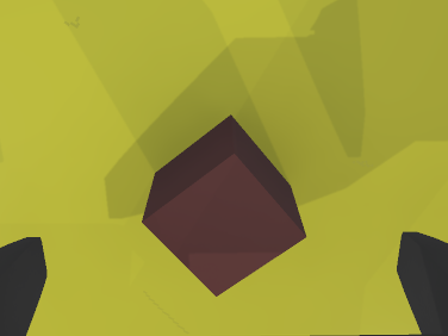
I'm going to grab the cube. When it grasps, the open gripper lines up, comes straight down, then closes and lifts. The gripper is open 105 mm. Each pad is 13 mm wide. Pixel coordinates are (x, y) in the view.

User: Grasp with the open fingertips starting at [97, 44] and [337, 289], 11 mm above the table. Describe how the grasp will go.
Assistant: It's held firmly, and lifts cleanly.
